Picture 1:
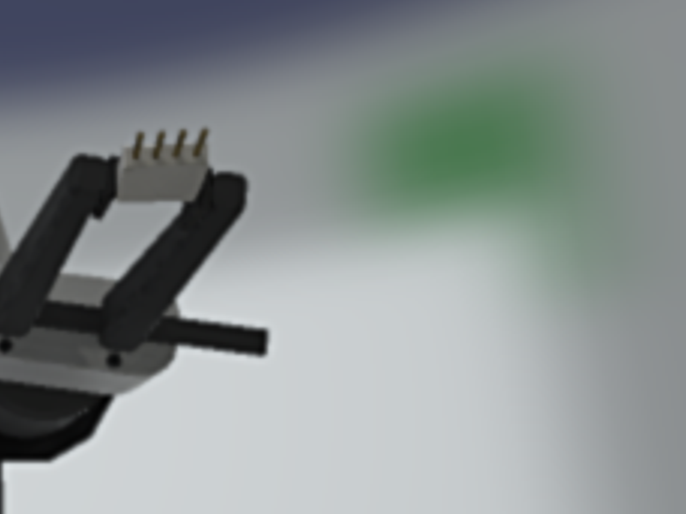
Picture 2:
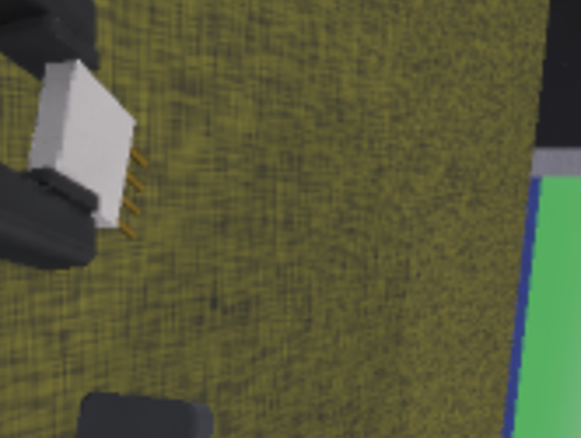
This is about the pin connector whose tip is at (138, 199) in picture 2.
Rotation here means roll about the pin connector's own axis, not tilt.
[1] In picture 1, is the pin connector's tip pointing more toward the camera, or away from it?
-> Toward

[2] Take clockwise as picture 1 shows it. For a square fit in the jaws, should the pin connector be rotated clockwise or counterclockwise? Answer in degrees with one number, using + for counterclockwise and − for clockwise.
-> -7
